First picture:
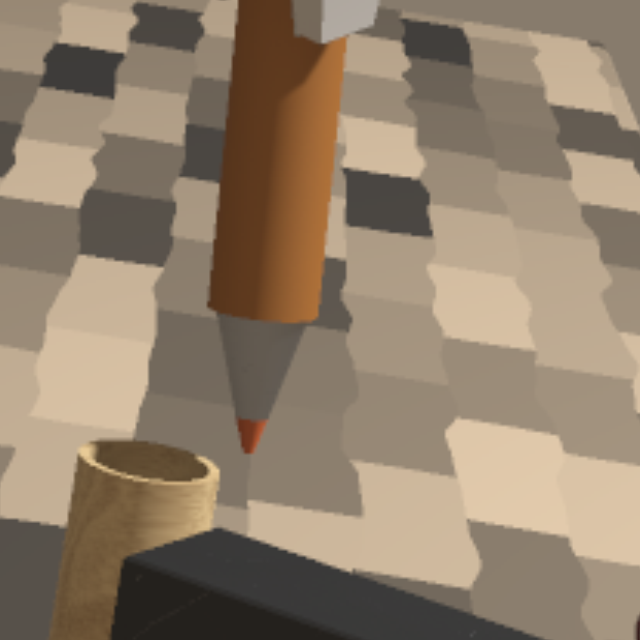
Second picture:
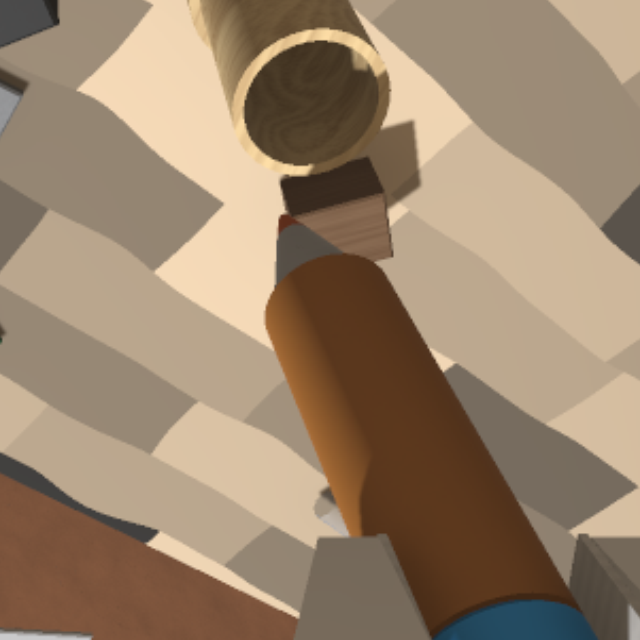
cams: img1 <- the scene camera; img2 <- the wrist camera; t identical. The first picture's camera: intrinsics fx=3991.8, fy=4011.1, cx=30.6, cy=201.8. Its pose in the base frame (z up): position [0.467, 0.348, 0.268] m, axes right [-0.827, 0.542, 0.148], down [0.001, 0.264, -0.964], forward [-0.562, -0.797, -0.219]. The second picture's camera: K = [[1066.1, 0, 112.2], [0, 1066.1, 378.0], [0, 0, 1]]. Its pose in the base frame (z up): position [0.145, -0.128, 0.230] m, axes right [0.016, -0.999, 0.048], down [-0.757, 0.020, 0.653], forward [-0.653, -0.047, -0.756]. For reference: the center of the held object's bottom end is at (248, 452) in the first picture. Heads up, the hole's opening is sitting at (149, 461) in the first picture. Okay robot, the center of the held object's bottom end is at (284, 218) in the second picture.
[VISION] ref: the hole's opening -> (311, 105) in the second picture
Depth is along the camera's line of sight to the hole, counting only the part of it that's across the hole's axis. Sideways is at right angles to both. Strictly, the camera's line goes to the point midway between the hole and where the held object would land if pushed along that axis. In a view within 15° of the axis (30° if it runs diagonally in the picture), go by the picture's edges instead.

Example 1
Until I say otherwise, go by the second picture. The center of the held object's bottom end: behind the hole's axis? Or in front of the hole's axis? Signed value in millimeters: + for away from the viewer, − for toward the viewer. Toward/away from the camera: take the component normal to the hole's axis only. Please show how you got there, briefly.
The second picture: leading end at (284, 218), hole at (311, 105)
The first picture: leading end at (248, 452), hole at (149, 461)
Let g be the gap along the axis, d the offset away from the second picture's camera, and s the offset to the right in the second picture
s ≈ -9.7 mm
In the second picture it looks 14.7 mm out along the axis: 0.49 g + 0.87 d + 0.05 s = 14.7
In the first picture it looks 4.4 mm out along the axis: 0.96 g + 0.24 d + 0.13 s = 4.4
Solving: g = 1.8 mm, d = 16.4 mm
Answer: 16.4
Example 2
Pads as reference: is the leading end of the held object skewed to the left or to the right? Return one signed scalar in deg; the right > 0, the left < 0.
-9
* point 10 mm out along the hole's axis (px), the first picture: (158, 405)
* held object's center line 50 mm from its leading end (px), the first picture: (277, 162)
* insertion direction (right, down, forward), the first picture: [-0.15, 0.96, 0.22]
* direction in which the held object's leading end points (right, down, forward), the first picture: [-0.09, 0.98, 0.15]
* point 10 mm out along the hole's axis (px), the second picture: (324, 137)
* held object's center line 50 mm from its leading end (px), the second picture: (385, 425)
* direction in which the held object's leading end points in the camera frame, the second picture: [-0.14, -0.64, 0.75]
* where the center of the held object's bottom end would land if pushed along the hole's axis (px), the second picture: (282, 213)
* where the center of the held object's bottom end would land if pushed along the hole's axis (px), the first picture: (246, 461)
